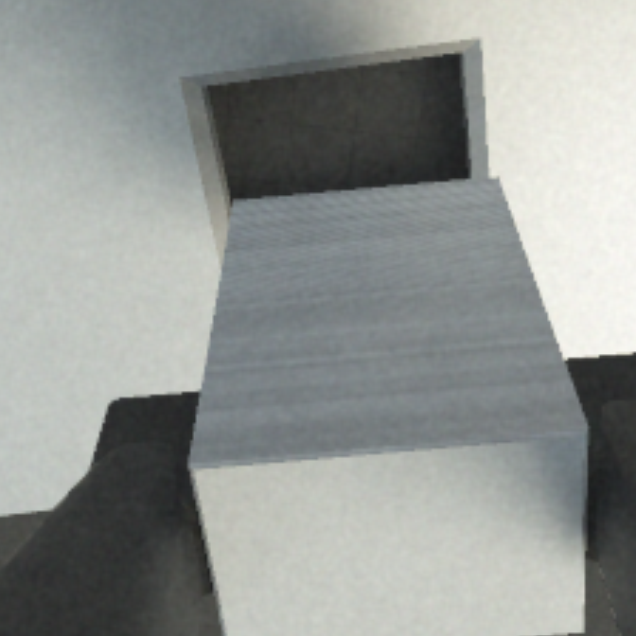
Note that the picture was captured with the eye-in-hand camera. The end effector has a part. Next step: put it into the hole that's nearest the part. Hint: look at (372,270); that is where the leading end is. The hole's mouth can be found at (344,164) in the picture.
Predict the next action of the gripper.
Tilt the part's rear end 3° away from the camera, pivoting on its leading end. Turn it 2° counterclockwise, as seen from its rear end. Shift the part 2.3 mm left and 5.9 mm toward the camera. Then push it straight in.
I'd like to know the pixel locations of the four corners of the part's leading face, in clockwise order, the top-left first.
(233,199), (498,175), (501,335), (257,357)
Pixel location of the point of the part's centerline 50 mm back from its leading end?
(396,541)
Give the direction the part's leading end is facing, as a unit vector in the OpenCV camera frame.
[-0.04, -0.55, 0.83]
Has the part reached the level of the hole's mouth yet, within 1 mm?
no
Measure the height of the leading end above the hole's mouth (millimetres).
17.0 mm
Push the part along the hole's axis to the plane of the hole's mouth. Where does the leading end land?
(366,207)
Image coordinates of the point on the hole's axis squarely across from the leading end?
(348,224)
